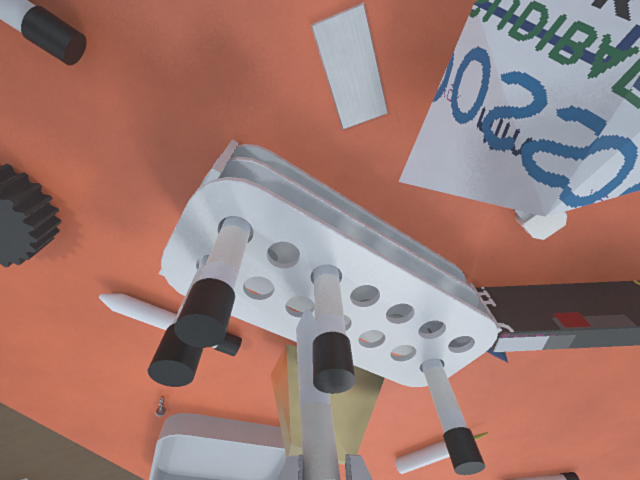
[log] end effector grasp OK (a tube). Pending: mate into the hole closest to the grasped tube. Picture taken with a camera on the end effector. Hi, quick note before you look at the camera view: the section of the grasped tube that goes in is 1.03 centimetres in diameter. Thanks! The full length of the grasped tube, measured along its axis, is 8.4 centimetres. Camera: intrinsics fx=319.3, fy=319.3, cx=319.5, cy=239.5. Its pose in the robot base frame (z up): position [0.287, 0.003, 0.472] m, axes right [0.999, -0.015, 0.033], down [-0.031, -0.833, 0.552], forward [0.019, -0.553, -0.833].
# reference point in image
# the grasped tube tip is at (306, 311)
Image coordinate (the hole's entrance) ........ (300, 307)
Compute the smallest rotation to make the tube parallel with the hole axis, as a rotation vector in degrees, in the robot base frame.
[-4, -4, 0]
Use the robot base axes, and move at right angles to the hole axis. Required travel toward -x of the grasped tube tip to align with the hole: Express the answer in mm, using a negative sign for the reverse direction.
3.0
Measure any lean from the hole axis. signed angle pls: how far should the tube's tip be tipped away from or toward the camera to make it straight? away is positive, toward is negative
+4°
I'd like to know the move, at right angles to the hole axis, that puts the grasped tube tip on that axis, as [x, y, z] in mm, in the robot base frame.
[-3.0, 0.2, 0.0]
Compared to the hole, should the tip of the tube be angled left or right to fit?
Right.
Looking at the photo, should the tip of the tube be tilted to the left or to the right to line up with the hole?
To the right.
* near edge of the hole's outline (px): (300, 296)
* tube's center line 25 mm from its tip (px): (311, 363)
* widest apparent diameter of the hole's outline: 30 px
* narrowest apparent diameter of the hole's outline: 21 px
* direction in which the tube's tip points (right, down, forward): [-0.10, -0.61, 0.79]
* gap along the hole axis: 2.5 mm
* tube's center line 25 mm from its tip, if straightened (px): (306, 361)
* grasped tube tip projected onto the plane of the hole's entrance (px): (306, 307)
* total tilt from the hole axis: 6°
